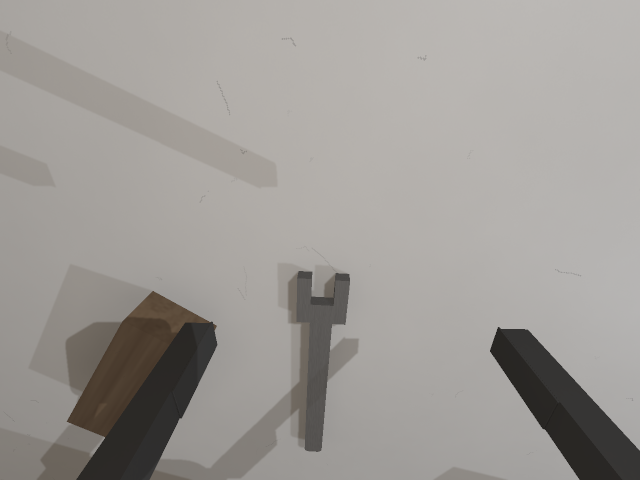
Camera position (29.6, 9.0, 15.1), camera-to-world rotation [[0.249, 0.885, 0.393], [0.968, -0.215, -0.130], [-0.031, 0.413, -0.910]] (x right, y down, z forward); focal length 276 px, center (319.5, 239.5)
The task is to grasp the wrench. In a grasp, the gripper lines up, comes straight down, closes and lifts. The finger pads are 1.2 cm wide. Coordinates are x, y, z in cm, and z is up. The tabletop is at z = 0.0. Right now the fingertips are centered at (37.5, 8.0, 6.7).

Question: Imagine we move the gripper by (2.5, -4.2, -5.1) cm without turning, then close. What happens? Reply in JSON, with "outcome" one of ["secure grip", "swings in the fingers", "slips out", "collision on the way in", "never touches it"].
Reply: {"outcome": "never touches it"}

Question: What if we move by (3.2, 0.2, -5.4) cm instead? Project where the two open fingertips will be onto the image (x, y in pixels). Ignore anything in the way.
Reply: (271, 309) and (449, 312)

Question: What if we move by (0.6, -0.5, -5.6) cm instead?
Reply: (247, 273) and (432, 276)

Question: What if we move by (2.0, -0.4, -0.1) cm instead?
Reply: (226, 366) and (481, 372)
